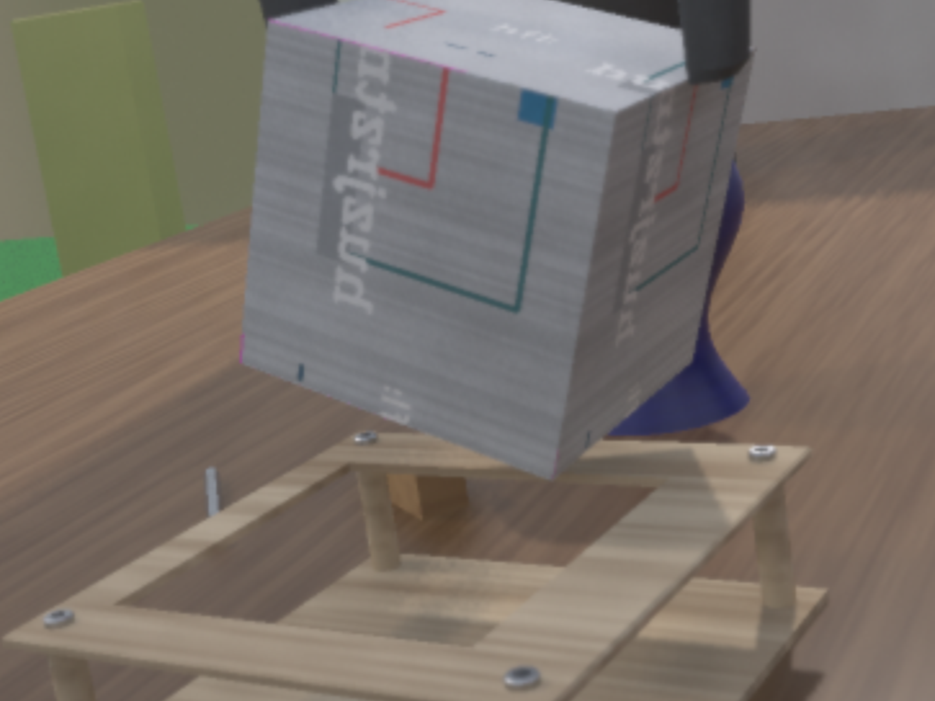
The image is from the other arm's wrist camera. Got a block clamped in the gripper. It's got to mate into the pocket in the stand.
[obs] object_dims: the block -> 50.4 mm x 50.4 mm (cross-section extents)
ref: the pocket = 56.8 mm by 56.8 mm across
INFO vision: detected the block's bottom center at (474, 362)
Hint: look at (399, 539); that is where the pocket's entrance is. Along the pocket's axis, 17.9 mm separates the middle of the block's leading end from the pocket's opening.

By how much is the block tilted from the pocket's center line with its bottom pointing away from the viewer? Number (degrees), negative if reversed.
12
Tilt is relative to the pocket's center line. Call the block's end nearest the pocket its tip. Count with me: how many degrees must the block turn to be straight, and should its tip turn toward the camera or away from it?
12 degrees, toward the camera.
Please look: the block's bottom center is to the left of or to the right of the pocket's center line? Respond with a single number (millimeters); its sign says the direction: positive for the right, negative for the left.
15
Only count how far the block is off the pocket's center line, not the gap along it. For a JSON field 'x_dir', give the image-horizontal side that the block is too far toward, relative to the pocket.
right
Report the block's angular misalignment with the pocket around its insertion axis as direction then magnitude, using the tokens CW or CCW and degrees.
CCW 2
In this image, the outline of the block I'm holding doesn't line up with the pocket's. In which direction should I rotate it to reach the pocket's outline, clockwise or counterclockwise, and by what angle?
Clockwise, 2°.
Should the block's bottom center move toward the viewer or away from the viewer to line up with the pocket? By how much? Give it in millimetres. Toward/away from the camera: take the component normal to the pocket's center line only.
toward, 22 mm
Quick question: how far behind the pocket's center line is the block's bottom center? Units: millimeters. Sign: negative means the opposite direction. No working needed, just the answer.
22
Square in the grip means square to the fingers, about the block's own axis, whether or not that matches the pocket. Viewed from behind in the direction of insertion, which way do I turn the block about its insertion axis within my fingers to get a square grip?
Anticlockwise
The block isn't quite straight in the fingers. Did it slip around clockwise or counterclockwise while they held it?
It slipped around clockwise, 5 degrees.
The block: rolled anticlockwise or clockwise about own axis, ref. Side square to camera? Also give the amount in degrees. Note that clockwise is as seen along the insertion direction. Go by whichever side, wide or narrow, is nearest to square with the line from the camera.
clockwise, 25°
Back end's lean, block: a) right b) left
a
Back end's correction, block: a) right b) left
b
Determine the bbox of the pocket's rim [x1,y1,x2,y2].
[112, 462, 669, 647]
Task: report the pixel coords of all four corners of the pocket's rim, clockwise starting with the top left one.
(112, 604), (348, 462), (669, 478), (472, 647)
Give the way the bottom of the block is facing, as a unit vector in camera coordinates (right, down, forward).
[-0.12, 0.92, 0.39]
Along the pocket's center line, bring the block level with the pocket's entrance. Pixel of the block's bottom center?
(491, 475)
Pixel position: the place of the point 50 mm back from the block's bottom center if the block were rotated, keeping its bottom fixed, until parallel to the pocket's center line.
(423, 28)
